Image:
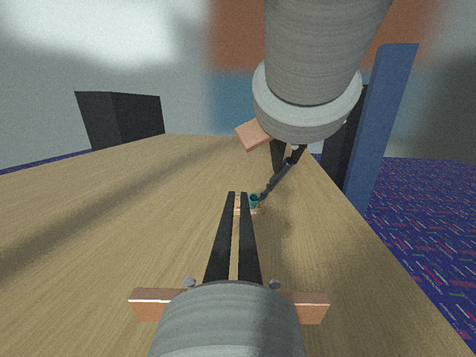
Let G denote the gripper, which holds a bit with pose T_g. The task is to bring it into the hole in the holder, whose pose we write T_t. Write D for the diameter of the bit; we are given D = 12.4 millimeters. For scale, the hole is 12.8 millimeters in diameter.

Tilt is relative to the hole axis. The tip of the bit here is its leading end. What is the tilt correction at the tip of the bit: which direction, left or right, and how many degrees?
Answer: Right, 7.7°
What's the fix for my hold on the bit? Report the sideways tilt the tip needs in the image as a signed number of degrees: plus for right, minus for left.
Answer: 7.7°
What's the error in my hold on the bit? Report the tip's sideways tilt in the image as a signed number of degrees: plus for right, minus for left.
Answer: -7.7°
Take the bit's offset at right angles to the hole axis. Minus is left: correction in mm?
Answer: -10.5 mm
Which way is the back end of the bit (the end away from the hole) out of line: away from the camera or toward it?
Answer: Away from the camera
